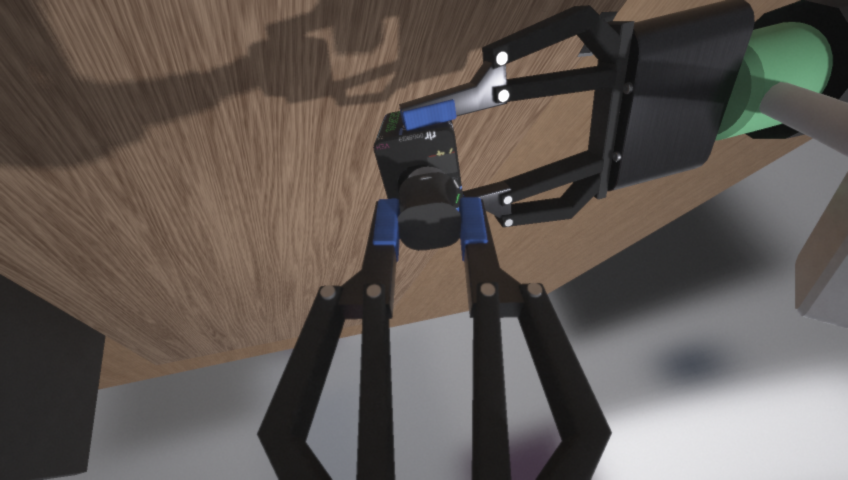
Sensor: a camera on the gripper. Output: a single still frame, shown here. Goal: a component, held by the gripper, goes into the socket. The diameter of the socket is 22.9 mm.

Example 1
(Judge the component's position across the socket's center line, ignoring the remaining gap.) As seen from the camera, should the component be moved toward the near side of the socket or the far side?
far

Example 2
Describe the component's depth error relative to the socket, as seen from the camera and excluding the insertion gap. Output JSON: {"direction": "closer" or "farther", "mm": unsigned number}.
{"direction": "closer", "mm": 1}

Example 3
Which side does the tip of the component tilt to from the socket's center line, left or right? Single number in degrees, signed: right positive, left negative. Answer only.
-1

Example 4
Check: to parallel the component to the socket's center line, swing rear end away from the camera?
no

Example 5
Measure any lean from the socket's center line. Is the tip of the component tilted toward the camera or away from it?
toward
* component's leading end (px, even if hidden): (427, 186)
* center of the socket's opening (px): (420, 187)
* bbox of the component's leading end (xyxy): [406, 166, 449, 204]
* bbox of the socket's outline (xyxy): [397, 165, 443, 207]
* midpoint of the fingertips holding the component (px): (429, 209)
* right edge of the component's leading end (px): (449, 186)
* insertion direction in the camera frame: [0.01, -0.59, 0.81]
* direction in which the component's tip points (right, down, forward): [-0.01, -0.62, 0.78]
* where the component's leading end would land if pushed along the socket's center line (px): (427, 185)
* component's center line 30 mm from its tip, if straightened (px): (428, 219)
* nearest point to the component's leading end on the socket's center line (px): (420, 188)
